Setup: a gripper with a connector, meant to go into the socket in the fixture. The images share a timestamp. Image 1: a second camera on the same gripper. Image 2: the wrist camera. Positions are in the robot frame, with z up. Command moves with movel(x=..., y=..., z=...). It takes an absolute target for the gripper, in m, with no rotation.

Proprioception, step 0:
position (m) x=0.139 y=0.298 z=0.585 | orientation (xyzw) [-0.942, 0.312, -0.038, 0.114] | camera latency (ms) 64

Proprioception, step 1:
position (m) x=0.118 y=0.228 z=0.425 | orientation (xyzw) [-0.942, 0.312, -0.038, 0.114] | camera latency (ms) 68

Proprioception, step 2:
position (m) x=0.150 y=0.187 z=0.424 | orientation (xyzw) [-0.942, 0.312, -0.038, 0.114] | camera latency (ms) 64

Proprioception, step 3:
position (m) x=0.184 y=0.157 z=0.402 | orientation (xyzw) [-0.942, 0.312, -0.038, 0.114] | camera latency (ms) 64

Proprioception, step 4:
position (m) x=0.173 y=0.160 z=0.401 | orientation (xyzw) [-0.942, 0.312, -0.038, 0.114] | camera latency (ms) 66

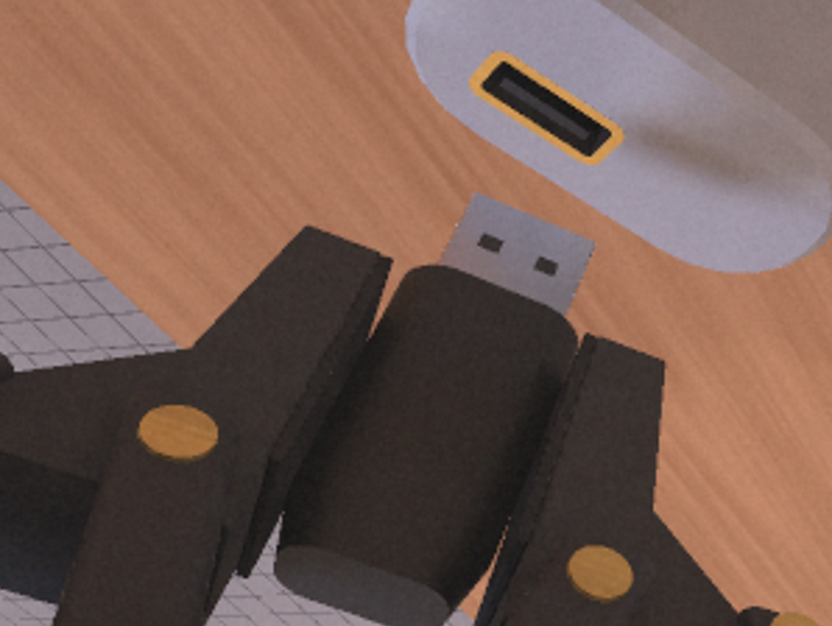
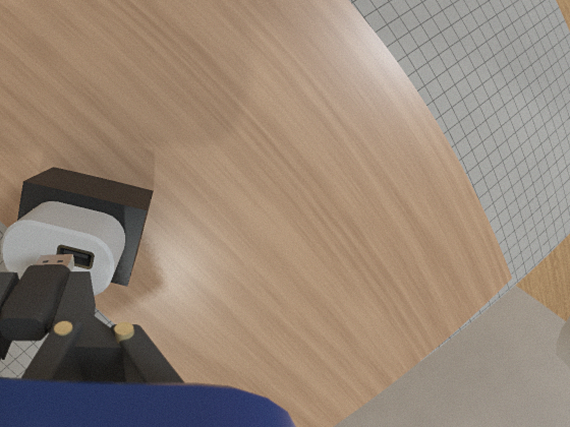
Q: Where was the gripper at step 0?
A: x=0.139 y=0.298 z=0.585
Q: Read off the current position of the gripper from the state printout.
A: x=0.173 y=0.160 z=0.401
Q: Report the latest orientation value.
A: [-0.942, 0.312, -0.038, 0.114]
